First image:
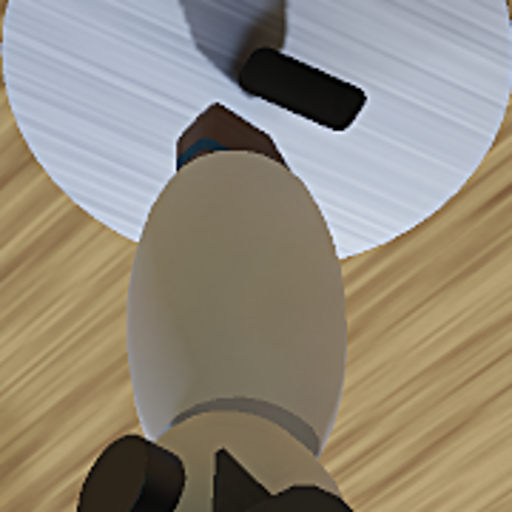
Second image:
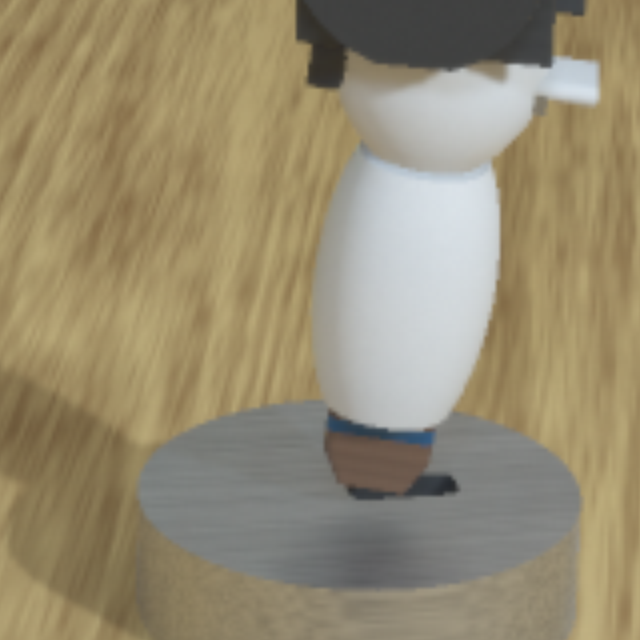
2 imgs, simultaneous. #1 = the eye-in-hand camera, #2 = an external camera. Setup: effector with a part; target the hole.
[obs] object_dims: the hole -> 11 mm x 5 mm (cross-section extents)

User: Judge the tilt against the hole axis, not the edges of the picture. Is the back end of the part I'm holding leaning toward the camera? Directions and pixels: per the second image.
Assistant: Yes.

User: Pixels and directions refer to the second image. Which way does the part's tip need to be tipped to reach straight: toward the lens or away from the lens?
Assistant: Toward the lens, by 4°.

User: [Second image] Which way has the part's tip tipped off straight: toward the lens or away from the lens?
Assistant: Away from the lens, by 4°.

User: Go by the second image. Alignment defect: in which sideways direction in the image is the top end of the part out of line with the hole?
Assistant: Right

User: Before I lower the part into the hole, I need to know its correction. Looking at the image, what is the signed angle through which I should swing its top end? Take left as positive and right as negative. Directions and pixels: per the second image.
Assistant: 7°

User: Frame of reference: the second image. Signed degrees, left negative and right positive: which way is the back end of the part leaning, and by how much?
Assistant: +7°

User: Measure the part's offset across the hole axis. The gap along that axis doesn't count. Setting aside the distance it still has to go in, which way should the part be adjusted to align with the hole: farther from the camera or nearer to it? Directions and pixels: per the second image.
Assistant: Farther

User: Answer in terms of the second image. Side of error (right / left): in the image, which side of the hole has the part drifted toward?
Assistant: Left

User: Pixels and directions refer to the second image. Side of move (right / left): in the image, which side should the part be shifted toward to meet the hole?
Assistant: Right

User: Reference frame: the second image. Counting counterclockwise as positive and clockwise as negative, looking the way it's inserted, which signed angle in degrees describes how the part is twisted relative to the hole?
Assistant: -15°

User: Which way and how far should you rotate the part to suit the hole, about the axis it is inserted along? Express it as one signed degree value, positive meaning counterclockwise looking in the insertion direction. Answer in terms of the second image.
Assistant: +15°

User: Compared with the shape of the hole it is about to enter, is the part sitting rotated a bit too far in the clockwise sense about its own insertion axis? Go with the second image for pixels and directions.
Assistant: Yes
